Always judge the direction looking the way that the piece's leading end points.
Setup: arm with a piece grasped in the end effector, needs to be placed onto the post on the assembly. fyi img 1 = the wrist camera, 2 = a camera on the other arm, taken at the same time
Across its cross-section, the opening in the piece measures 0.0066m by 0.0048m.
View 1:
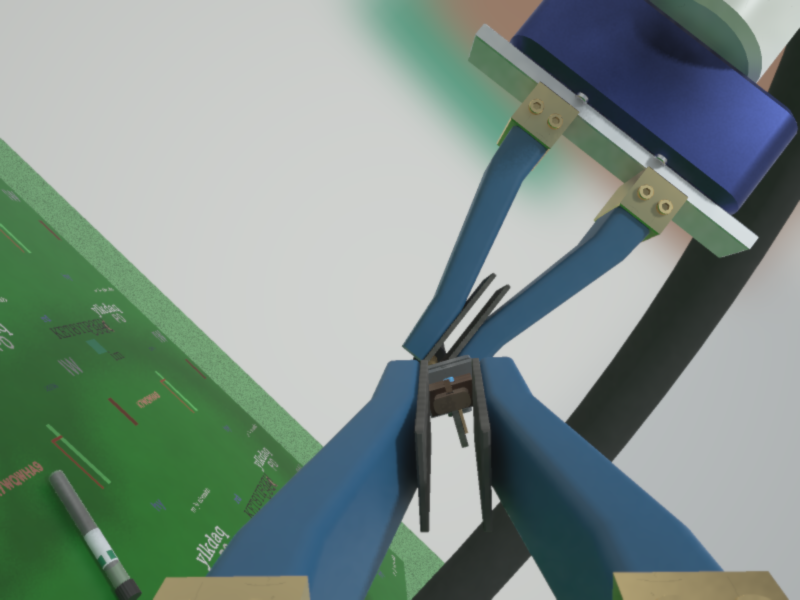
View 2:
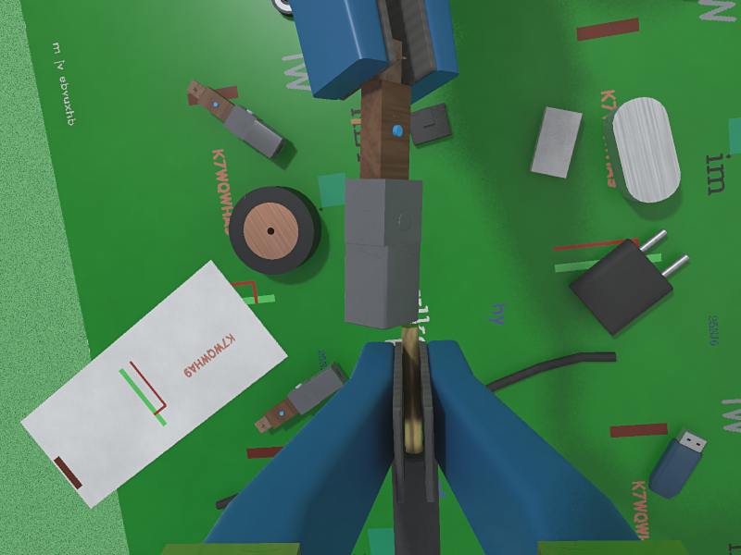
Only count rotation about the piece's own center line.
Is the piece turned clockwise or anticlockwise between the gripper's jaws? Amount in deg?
Anticlockwise, 14°

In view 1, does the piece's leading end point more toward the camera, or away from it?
Away

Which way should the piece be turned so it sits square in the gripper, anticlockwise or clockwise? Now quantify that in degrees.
Clockwise, 14°
